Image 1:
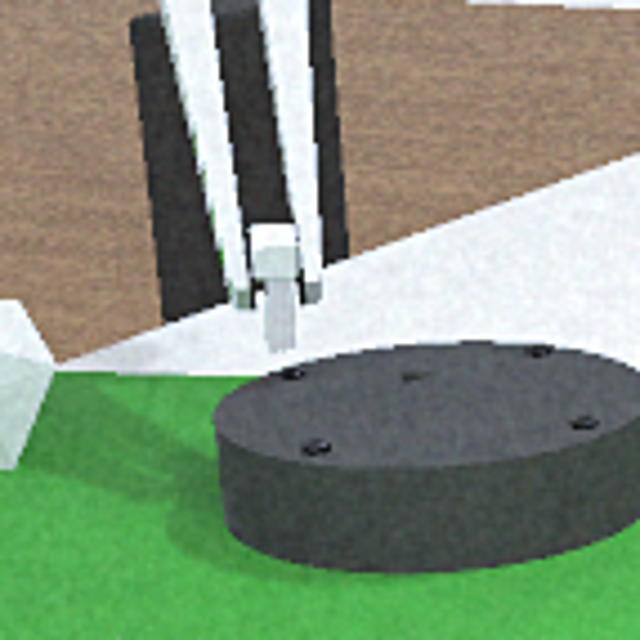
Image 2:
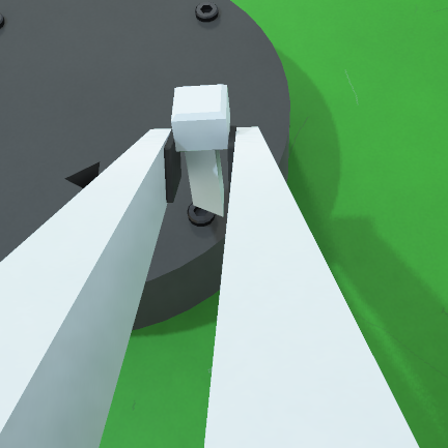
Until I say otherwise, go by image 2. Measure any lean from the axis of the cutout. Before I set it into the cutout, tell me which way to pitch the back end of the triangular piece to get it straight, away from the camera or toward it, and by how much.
Toward the camera by 13.8°
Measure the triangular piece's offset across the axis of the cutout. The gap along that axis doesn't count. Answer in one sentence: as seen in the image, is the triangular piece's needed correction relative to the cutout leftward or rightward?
Its needed correction is leftward.
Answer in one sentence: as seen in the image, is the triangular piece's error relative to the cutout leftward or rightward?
Its error is rightward.
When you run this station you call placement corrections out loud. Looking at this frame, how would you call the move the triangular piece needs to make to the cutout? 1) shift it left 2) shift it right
1
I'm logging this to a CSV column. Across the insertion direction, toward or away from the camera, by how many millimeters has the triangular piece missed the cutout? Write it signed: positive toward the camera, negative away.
20
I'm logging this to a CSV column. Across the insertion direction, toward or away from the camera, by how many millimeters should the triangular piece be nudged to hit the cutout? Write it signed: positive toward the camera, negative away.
-20
